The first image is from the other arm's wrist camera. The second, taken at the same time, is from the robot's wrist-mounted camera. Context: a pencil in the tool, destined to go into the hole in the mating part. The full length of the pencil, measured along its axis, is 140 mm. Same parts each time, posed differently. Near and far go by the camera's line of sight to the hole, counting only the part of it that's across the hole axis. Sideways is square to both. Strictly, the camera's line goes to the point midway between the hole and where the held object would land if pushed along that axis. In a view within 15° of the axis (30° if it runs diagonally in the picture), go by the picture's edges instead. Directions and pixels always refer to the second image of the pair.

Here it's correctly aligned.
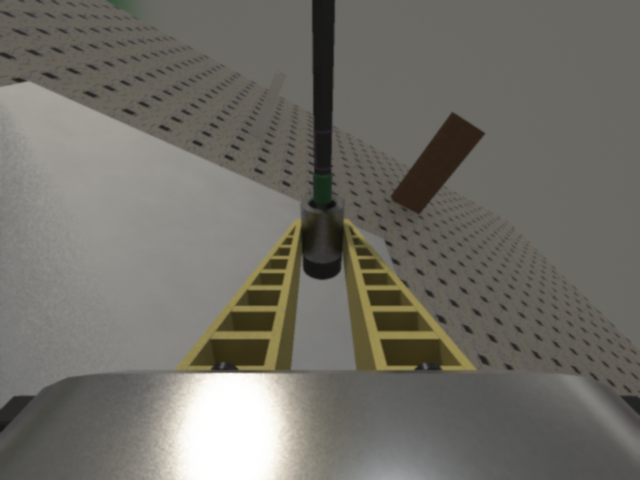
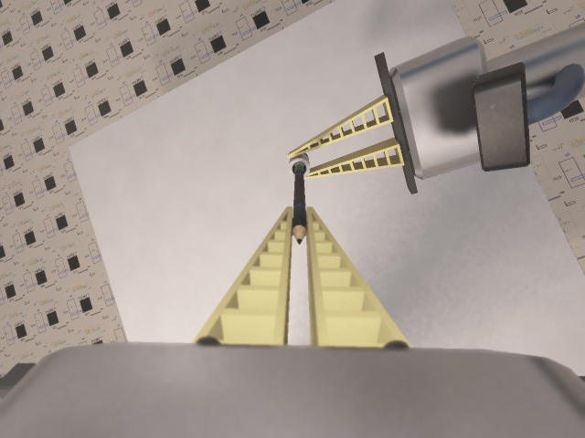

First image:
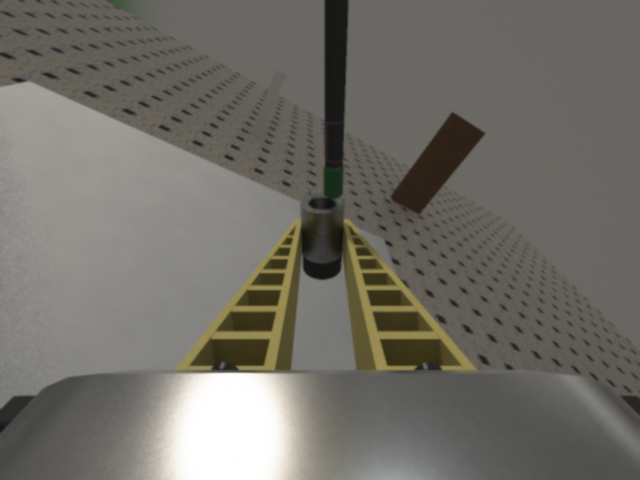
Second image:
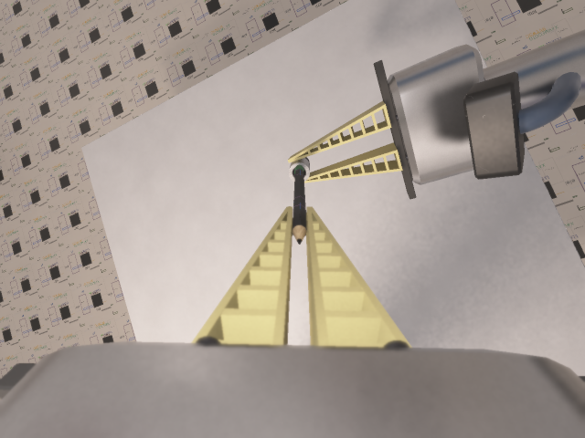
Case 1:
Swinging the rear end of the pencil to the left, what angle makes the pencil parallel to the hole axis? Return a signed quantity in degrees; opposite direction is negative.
2
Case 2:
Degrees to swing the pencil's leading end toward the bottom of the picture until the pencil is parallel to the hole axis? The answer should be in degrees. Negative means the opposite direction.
0
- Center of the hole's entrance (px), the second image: (299, 173)
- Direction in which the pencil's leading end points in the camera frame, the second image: [0.02, -0.41, 0.91]
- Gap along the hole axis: 5 mm

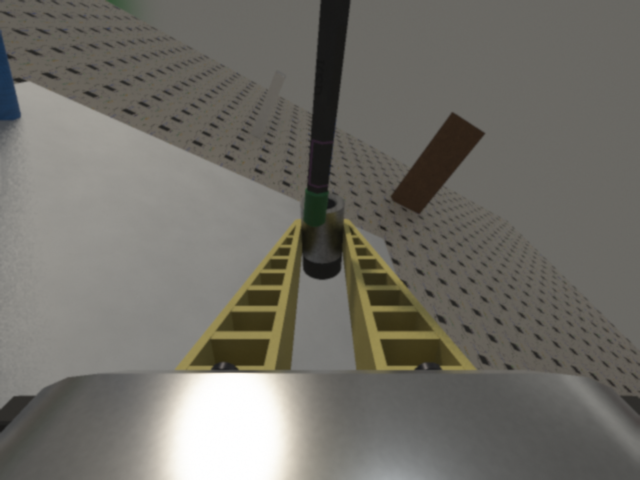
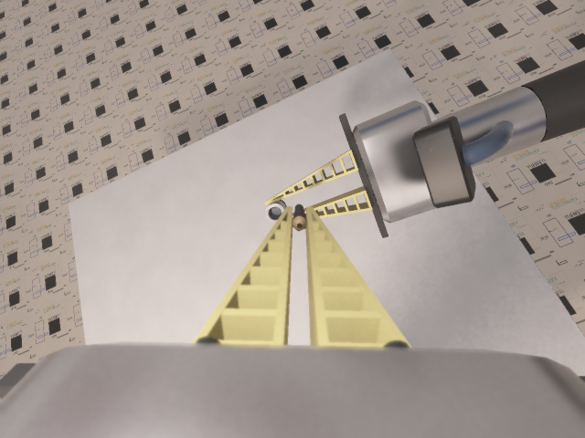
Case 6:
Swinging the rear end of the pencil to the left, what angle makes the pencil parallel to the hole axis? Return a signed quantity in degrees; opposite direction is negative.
0
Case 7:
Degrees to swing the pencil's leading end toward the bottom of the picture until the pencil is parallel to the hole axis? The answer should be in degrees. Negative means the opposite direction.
-6
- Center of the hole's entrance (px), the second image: (274, 213)
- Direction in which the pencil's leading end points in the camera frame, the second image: [0.02, -0.10, 0.99]
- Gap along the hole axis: 5 mm

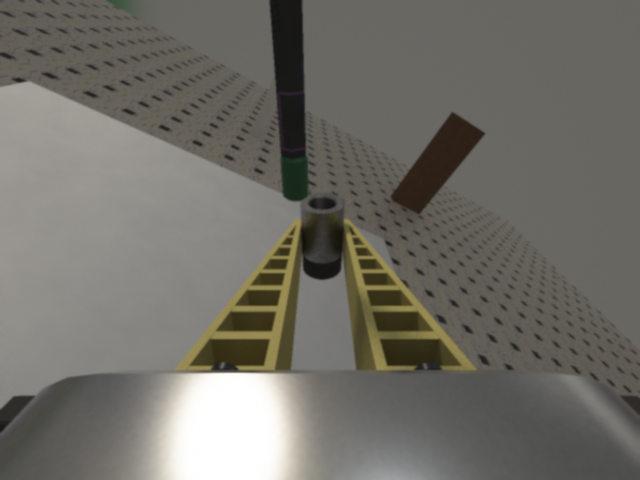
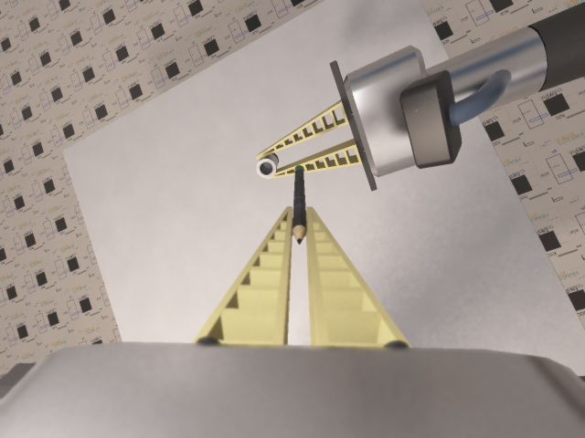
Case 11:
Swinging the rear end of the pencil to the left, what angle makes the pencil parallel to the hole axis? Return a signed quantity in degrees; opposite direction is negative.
0
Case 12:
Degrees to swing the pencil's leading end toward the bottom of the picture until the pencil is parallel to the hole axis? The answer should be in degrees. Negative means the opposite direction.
0
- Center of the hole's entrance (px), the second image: (266, 168)
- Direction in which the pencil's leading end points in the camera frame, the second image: [0.02, -0.41, 0.91]
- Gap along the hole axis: 19 mm

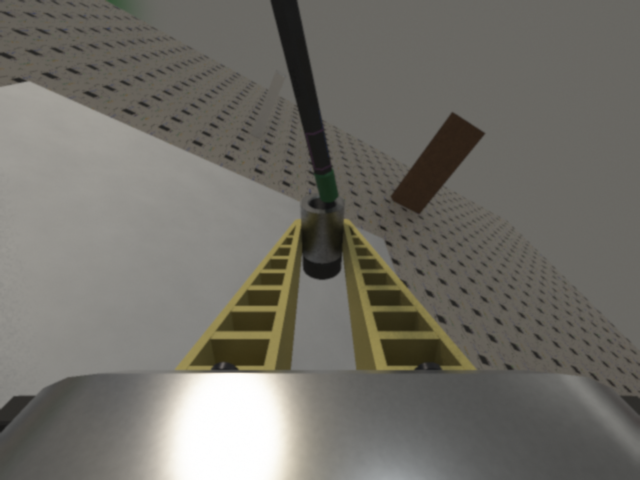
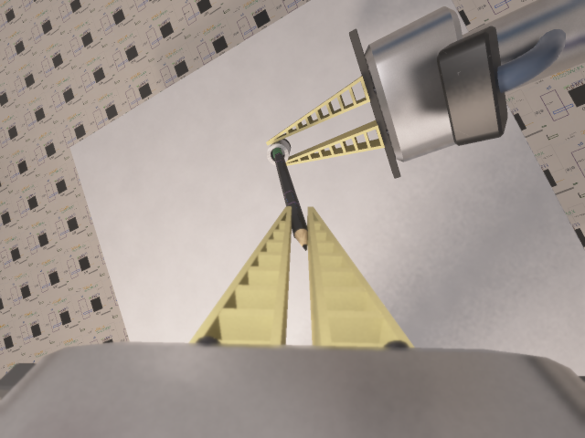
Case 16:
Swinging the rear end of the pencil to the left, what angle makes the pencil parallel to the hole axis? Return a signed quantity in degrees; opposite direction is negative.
11
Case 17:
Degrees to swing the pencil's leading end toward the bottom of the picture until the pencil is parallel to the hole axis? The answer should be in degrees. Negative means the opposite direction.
8
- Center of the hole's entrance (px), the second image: (277, 154)
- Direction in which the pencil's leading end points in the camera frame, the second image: [-0.14, -0.53, 0.83]
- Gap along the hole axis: 3 mm

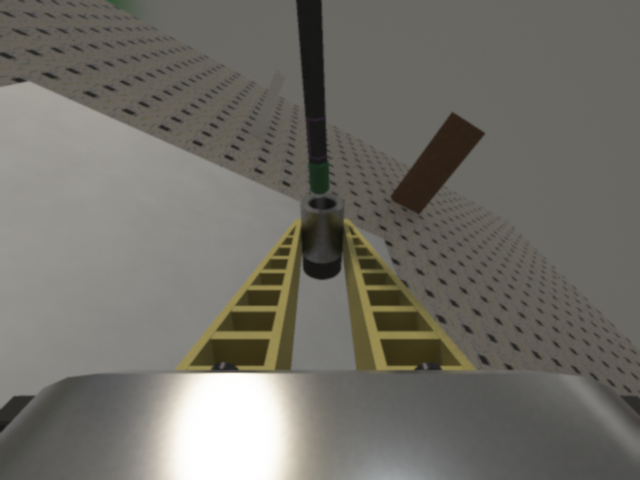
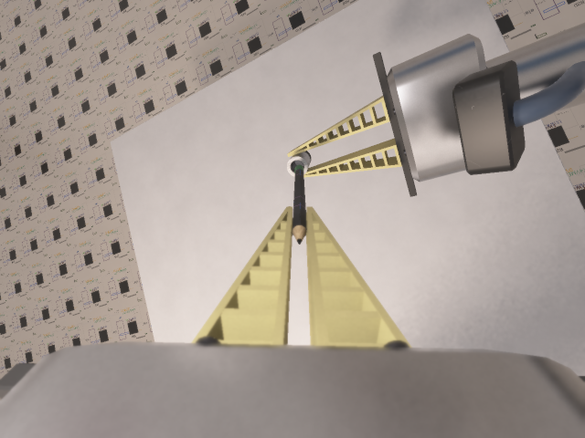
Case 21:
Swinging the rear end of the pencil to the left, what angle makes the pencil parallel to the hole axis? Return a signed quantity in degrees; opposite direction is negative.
7
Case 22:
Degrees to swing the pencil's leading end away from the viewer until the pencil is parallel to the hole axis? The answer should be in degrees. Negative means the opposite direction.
-4
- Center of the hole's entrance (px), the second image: (297, 166)
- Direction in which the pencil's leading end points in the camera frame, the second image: [0.02, -0.41, 0.91]
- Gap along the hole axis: 7 mm
